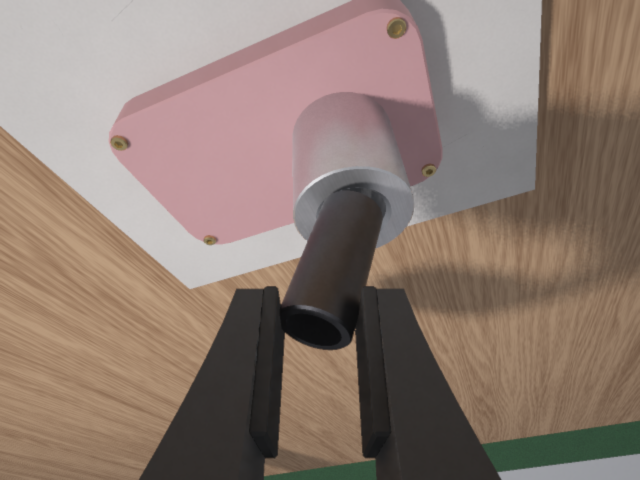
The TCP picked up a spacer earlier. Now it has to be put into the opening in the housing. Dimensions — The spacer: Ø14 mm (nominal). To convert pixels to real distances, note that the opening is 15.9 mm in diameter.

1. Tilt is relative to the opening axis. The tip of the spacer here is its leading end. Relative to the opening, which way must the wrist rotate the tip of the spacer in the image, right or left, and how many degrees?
Left, 19 degrees
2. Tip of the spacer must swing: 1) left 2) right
1
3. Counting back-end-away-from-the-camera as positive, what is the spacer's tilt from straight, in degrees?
-4 degrees
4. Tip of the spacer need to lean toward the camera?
Yes
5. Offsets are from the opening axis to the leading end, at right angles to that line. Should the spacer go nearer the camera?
No
